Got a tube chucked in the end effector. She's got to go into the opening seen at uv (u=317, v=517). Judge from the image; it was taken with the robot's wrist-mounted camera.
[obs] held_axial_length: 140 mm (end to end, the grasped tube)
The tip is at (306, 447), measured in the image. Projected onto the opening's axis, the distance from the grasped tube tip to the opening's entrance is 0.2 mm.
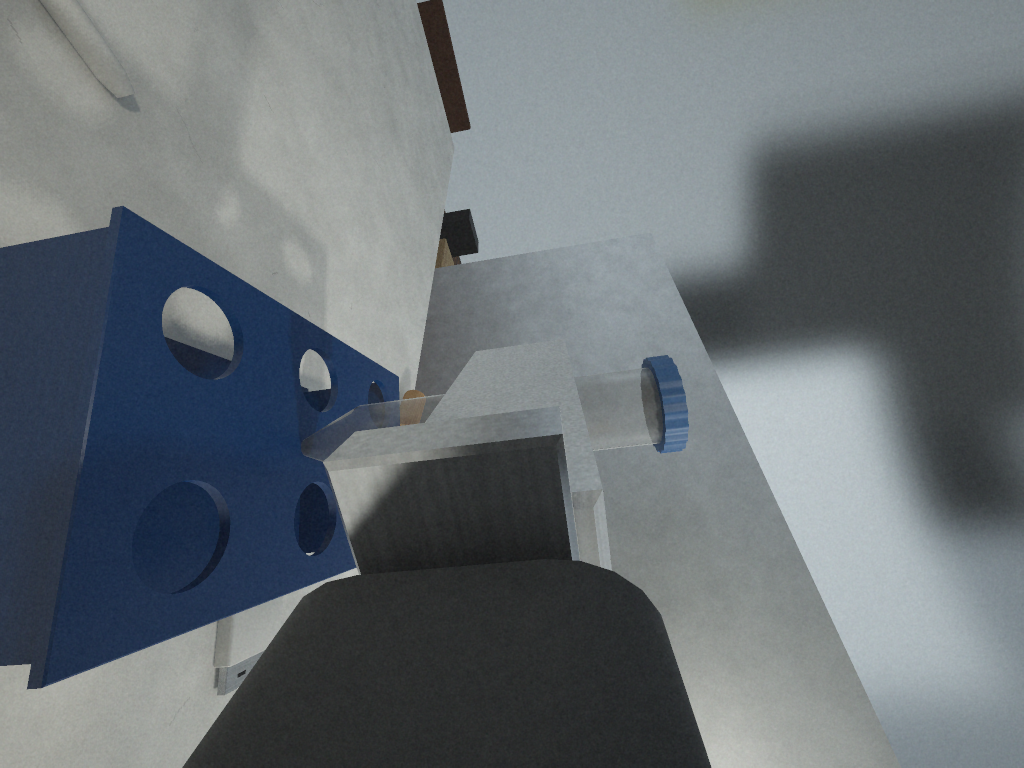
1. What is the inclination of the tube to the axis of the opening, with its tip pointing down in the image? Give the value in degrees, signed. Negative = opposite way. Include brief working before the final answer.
Tip at (306, 447)
50 mm back along its center line: (429, 432)
If it were straight, that would be at (429, 432)
The difference has a component of 0.0 px up in the image
At about 2.65 px/mm, that's 0.0 / 2.65 = 0.0 mm
Its back end leans asin(0.0 / 50) = 0° that way
=> 0
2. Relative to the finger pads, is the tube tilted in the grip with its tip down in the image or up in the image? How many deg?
0 degrees
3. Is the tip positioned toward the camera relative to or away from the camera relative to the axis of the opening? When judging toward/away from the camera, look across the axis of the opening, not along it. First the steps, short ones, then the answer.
Tip at (306, 447), opening at (317, 517)
Gap along the axis ≈ 0.2 mm
Pushed straight in, it lands at (306, 447)
Its miss has a component of 9.9 px toward the camera
Scale that way ≈ 1.57 px/mm
Offset = 9.9 / 1.57 = 6.3 mm
=> toward
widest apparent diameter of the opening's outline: 74 px
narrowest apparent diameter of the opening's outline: 42 px
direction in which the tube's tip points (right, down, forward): [-0.99, 0.13, 0.11]
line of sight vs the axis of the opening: 57 degrees
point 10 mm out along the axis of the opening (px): (340, 515)
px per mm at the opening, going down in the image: 2.6
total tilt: 0 degrees
